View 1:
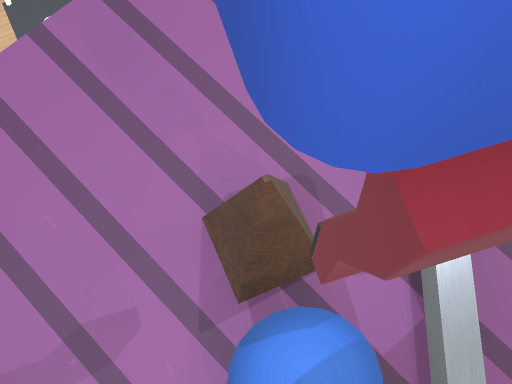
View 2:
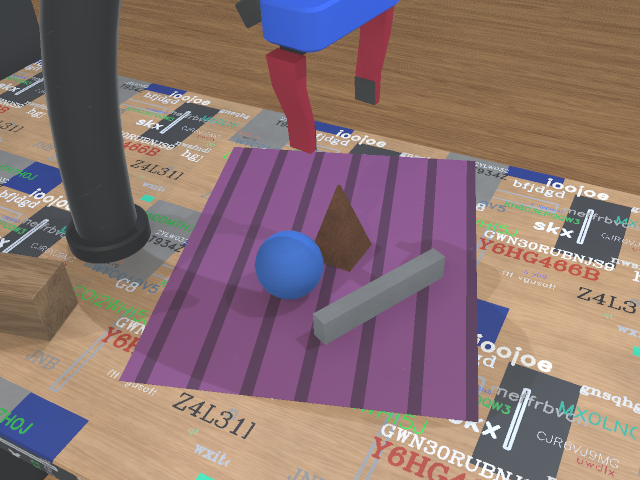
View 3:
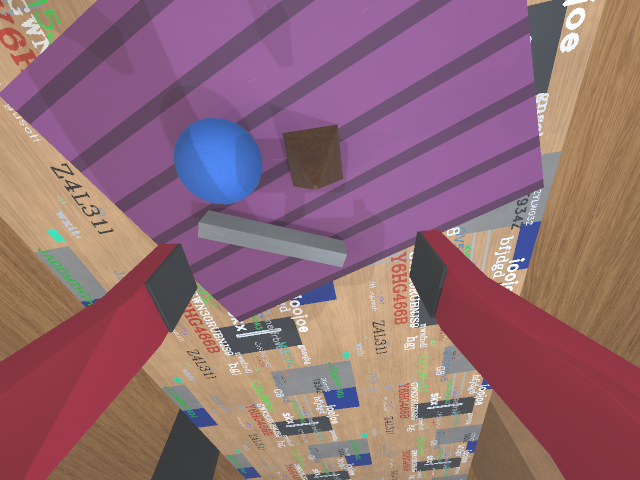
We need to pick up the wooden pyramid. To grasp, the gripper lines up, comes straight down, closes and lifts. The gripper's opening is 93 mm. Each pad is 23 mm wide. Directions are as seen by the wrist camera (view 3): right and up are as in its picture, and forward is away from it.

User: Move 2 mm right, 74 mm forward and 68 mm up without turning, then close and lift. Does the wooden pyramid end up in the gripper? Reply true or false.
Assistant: true

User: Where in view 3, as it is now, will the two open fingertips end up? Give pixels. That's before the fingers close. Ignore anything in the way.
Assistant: (245, 159) and (377, 152)

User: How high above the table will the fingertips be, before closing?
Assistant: 63 mm

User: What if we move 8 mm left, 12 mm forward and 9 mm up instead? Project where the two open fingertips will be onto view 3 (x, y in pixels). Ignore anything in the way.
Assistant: (187, 243) and (386, 233)

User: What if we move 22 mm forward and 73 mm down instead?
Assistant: (212, 408) and (396, 398)

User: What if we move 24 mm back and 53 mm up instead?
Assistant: (152, 111) and (439, 97)
